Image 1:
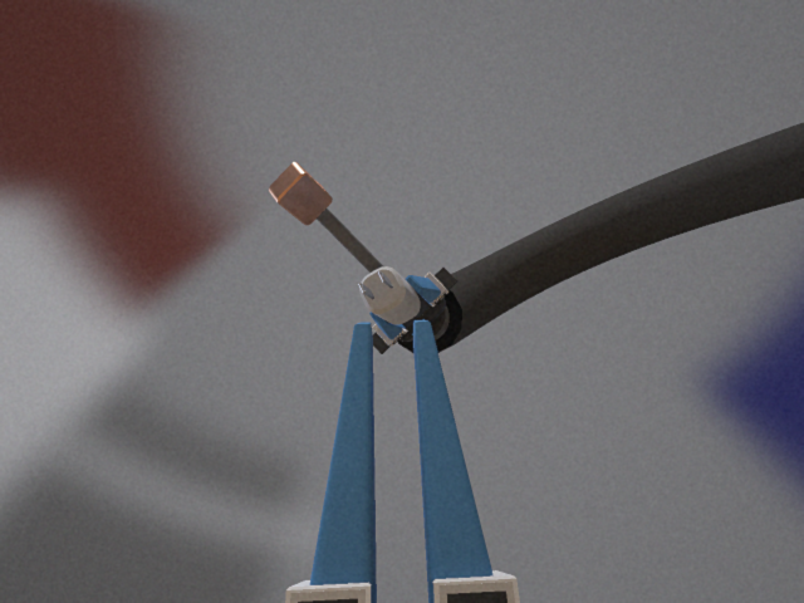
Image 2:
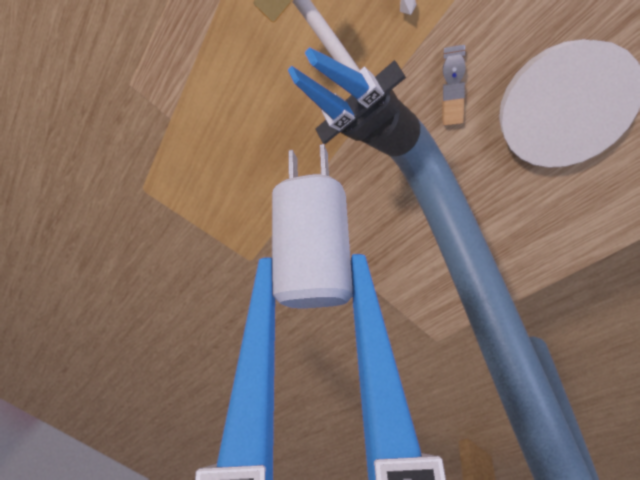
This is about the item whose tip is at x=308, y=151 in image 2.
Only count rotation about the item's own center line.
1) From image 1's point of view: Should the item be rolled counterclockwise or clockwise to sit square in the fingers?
Counterclockwise

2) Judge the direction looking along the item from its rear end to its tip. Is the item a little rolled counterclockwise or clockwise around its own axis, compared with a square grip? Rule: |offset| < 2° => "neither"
Counterclockwise
